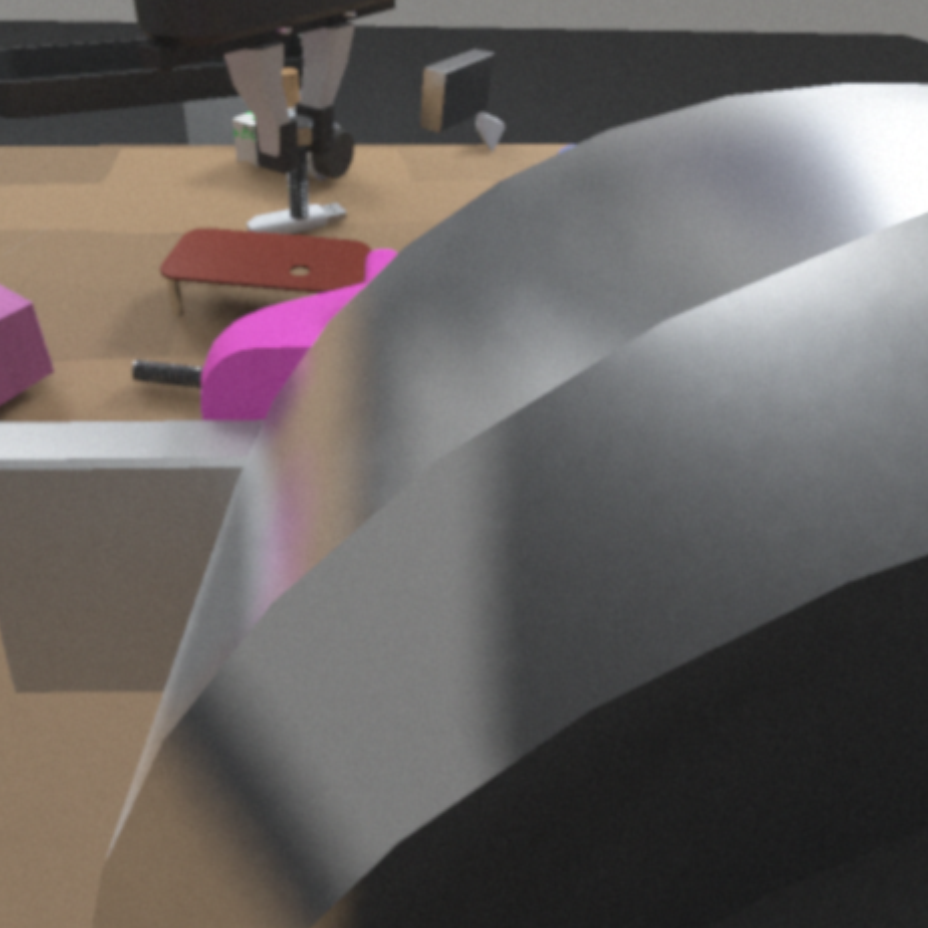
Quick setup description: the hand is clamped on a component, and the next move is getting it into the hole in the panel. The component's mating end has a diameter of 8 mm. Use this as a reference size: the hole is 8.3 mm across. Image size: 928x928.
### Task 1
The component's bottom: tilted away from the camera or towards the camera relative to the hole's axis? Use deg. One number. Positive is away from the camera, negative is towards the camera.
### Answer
0
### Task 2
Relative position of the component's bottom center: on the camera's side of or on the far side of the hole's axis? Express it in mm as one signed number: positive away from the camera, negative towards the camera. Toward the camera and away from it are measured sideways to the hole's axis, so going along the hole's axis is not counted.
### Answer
+4.3
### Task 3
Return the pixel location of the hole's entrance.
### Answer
(299, 269)
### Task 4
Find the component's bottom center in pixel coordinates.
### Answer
(299, 216)
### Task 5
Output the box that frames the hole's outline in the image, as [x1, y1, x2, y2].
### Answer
[289, 264, 309, 275]
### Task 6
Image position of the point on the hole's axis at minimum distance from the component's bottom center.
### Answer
(297, 221)
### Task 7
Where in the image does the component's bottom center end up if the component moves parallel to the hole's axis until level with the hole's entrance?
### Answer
(301, 264)
